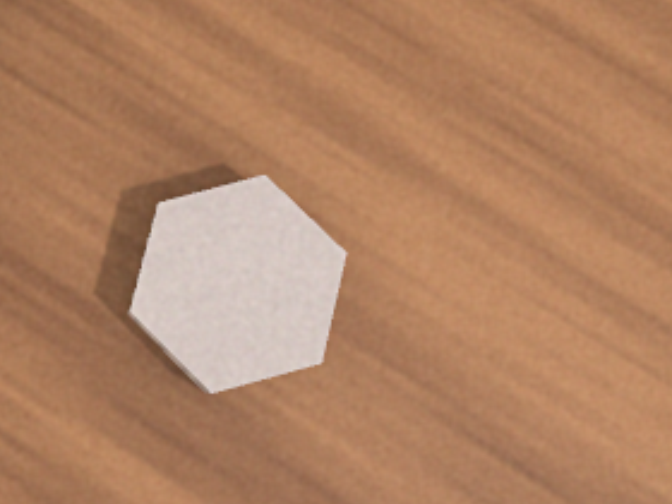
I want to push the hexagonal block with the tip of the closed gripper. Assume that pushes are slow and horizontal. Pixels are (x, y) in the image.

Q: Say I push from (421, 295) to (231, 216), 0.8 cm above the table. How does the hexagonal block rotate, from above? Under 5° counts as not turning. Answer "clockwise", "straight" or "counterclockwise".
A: counterclockwise
